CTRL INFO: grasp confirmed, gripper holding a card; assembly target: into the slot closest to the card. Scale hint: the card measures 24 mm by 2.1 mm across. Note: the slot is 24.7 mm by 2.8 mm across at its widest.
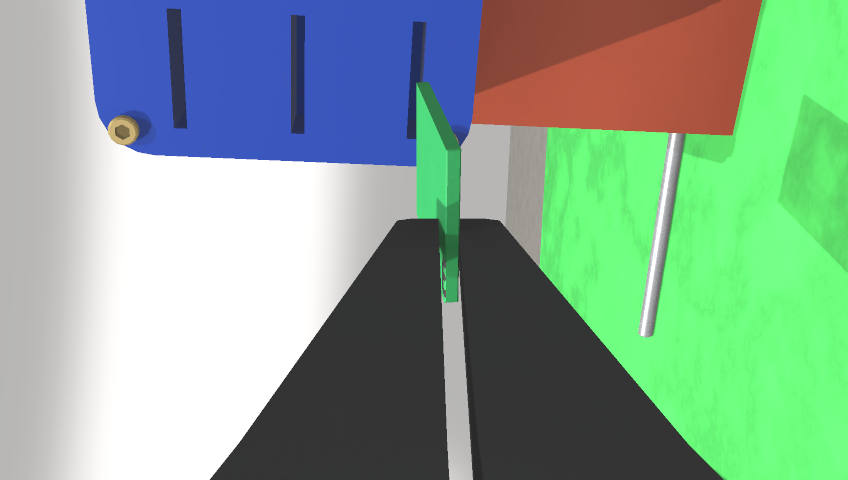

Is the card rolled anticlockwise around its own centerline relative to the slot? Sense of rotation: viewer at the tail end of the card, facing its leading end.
yes

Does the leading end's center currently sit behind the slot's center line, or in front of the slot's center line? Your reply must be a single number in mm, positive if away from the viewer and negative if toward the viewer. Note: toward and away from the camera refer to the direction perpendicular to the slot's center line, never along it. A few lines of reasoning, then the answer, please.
Leading end at x=422, y=149, slot at x=416, y=82
Gap along the axis ≈ 34.1 mm
Pushed straight in, it lands at x=416, y=91
Its miss has a component of 9.4 px away from the viewer
Scale that way ≈ 4.73 px/mm
Offset = 9.4 / 4.73 = 2.0 mm
Answer: 2.0

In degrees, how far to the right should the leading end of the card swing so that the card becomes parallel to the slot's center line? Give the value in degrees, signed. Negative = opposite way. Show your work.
Leading end at x=422, y=149
30 mm back along its center line: x=450, y=223
If it were straight, that would be at x=430, y=223
The difference has a component of 20.0 px to the right
At about 6.99 px/mm, that's 20.0 / 6.99 = 2.9 mm
Its tail end leans asin(2.9 / 30) = 6° that way, so its leading end points to the left
Answer: 6

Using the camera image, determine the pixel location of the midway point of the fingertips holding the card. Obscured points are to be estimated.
x=447, y=229

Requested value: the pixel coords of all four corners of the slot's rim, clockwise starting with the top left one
x=413, y=21, x=426, y=22, x=419, y=139, x=406, y=138

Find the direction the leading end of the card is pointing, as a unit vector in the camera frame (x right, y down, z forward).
[-0.14, -0.44, 0.89]

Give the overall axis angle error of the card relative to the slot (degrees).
6
